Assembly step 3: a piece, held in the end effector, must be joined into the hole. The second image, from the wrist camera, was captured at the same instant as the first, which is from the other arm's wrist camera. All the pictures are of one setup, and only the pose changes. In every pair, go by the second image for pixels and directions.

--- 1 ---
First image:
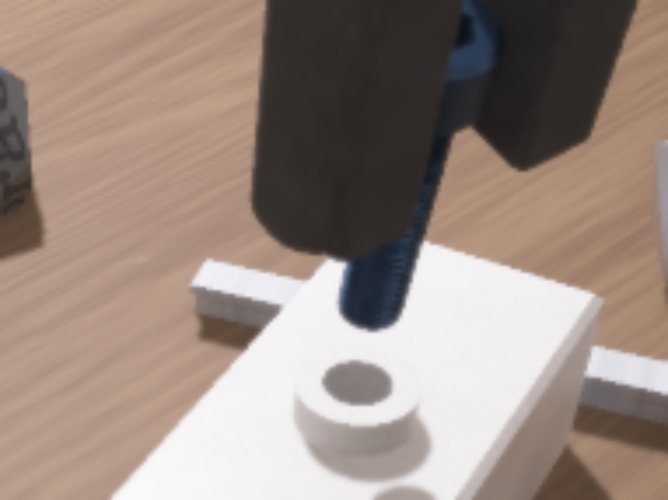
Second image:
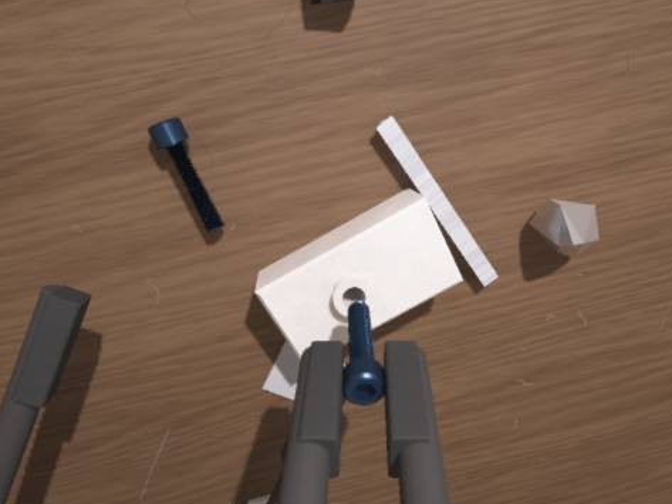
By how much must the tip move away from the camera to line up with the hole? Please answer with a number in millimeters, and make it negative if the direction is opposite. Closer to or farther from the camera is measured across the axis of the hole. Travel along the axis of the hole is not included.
-0.3
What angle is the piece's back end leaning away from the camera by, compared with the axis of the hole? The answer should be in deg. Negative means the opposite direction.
10.9
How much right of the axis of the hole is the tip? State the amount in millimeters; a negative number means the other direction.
0.1

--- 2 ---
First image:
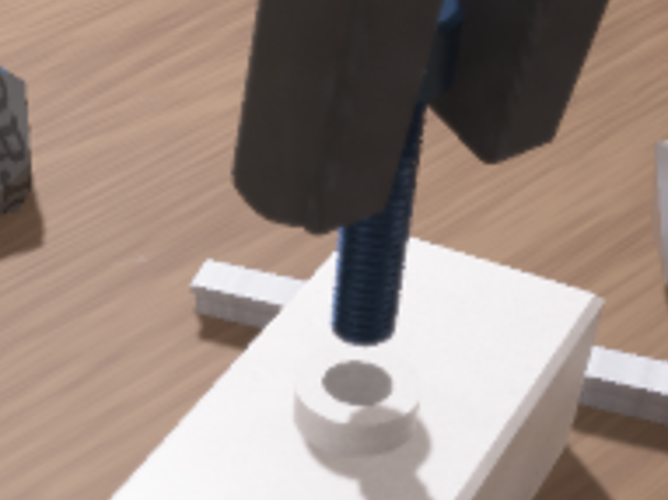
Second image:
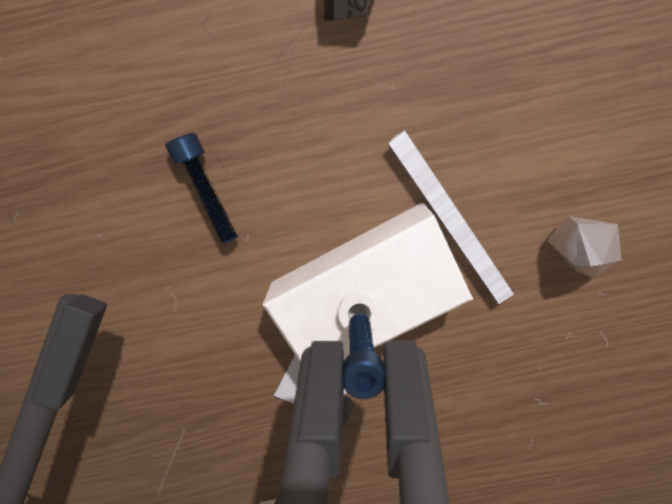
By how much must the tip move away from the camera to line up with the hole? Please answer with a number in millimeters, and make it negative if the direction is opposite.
0.1
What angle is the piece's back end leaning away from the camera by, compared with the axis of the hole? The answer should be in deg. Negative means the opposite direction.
0.0
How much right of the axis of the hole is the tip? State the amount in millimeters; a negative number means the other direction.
-0.2

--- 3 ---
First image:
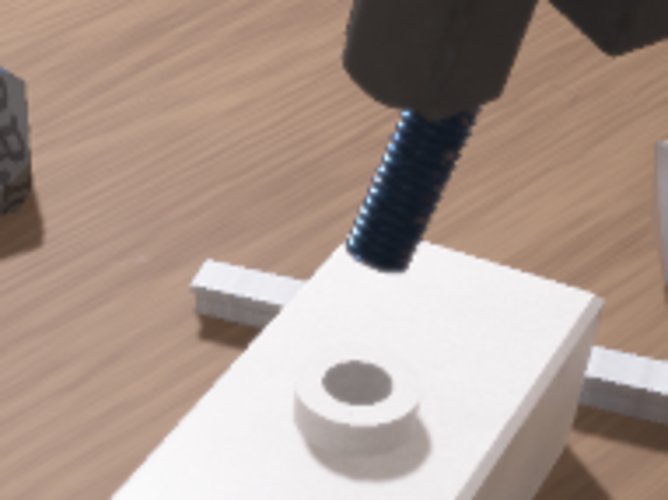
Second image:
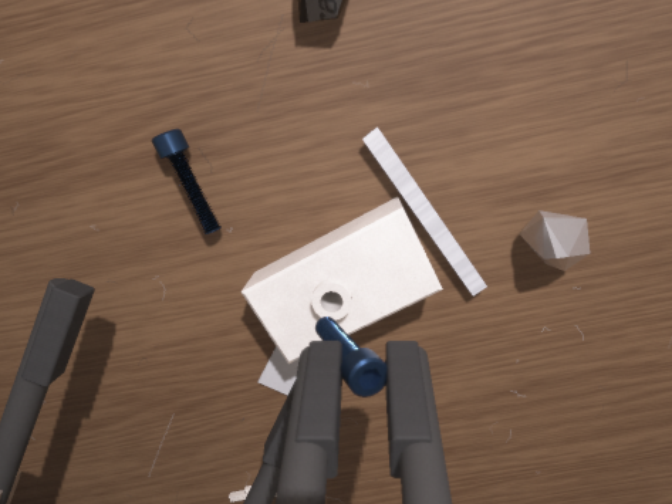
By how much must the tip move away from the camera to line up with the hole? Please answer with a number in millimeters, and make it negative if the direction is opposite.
-1.9
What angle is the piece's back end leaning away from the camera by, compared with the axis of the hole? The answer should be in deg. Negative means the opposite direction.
-4.9
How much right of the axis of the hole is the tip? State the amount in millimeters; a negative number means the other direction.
-0.7

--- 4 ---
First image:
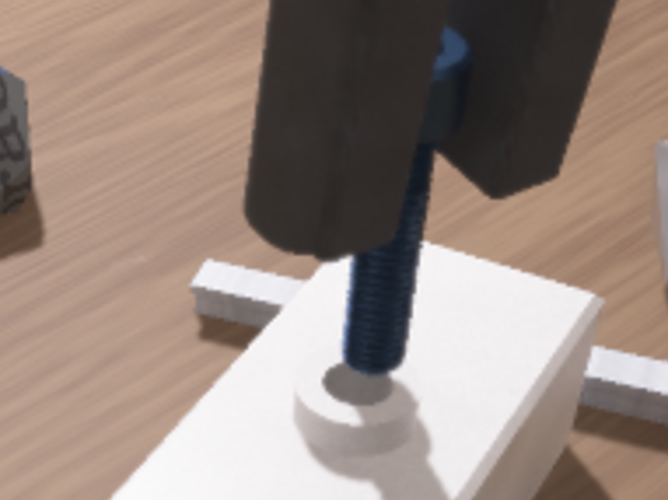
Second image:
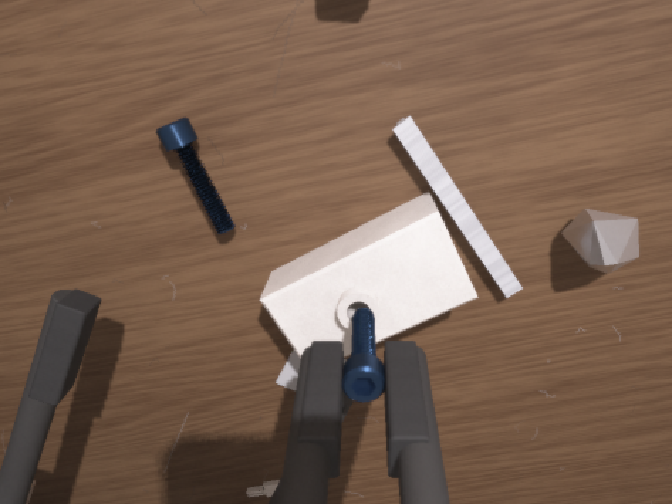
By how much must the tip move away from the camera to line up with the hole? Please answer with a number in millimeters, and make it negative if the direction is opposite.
0.0
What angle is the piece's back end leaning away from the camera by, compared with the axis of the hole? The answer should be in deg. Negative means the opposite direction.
0.0
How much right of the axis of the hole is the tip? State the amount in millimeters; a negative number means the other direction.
1.8

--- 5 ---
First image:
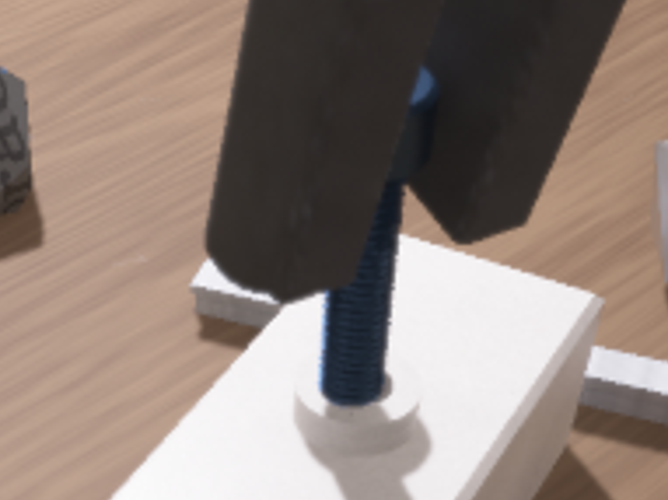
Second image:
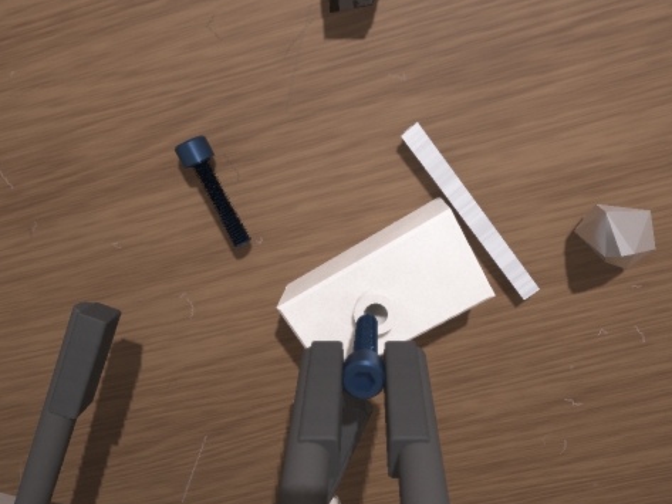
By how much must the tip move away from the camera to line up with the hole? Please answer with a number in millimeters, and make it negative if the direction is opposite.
-2.5
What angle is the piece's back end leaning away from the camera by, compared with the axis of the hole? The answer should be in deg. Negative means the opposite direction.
0.1
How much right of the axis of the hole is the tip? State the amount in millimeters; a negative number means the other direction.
-3.1
